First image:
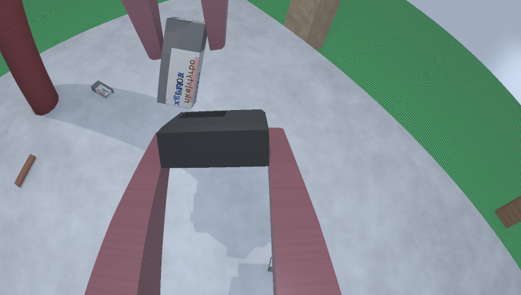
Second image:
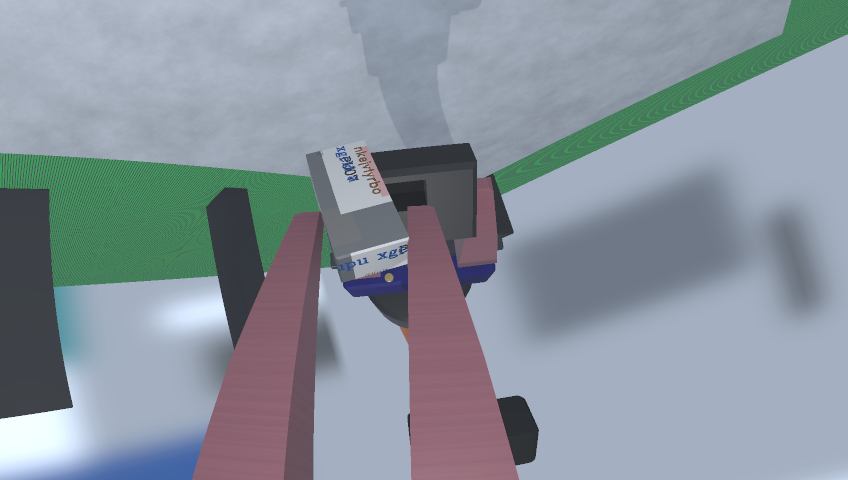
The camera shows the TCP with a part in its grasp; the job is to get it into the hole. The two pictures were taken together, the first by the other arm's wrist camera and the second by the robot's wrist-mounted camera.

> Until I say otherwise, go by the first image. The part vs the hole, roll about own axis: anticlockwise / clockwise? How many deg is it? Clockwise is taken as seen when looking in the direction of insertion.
1° clockwise
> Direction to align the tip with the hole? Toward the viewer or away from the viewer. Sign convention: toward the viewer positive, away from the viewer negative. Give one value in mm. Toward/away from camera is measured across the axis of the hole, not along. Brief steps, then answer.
The first image: tip at x=176, y=102, hole at x=203, y=114
The second image: tip at x=336, y=159, hole at x=397, y=197
Let g be the gap along the axis, d the offset away from the first image's camera, and s the offset to the right in the first image
s ≈ -12.4 mm
In the first image it looks 7.3 mm out along the axis: 0.98 g + 0.19 d + 0.01 s = 7.3
In the second image it looks -13.9 mm out along the axis: 0.54 g - 0.81 d - 0.21 s = -13.9
Solving: g = 3.2 mm, d = 22.5 mm
Answer: 22.5
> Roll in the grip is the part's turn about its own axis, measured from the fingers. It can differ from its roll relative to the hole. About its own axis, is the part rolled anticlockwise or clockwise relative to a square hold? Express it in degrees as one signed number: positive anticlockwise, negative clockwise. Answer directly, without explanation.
-3
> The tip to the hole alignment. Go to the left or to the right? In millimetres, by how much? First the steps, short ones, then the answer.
Tip at x=176, y=102, hole at x=203, y=114
Gap along the axis ≈ 3.2 mm
Pushed straight in, it lands at x=177, y=108
Its miss has a component of 25.5 px to the left
Scale that way ≈ 2.06 px/mm
Offset = 25.5 / 2.06 = 12.4 mm
Answer: 12.4 mm right
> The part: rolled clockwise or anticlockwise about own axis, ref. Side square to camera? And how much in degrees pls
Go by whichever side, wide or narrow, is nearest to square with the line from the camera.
15° clockwise
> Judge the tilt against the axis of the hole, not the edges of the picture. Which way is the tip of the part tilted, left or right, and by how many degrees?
Left, 11 degrees
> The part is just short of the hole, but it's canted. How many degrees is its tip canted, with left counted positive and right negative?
+11°
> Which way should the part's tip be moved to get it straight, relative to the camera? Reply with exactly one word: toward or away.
toward
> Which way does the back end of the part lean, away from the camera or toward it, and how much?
Toward the camera, 15 degrees.
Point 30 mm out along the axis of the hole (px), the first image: x=199, y=46
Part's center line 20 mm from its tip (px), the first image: x=181, y=65
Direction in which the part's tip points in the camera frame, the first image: [-0.23, 0.84, 0.48]
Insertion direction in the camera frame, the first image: [0.02, 0.95, 0.32]
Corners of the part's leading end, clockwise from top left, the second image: x=307, y=154, x=362, y=140, x=364, y=163, x=312, y=177
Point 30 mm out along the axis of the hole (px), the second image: x=403, y=254
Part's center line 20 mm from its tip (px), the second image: x=352, y=201
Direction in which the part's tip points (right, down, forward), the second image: [-0.35, -0.71, 0.61]
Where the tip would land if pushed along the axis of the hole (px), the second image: x=337, y=154
